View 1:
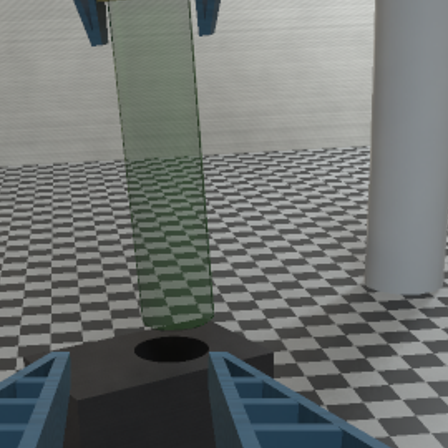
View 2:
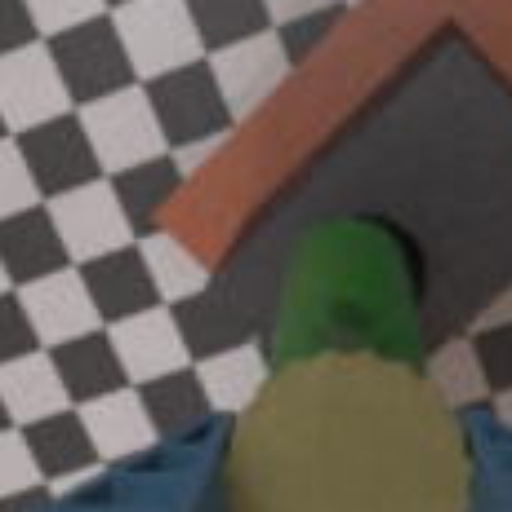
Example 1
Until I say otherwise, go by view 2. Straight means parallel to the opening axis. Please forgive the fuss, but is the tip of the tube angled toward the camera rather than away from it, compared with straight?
No
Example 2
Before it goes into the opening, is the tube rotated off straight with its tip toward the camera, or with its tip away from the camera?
It's rotated with its tip away from the camera.
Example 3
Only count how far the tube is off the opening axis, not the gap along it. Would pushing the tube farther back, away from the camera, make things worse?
No
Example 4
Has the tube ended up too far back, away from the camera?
No
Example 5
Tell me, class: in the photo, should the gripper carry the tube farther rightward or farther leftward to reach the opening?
It should carry it farther rightward.
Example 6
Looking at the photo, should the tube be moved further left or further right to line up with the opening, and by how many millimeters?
Further right, 4 mm
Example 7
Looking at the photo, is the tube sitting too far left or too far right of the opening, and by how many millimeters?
Too far left, 4 mm
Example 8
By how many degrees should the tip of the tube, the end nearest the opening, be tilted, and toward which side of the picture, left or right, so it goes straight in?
3° to the right
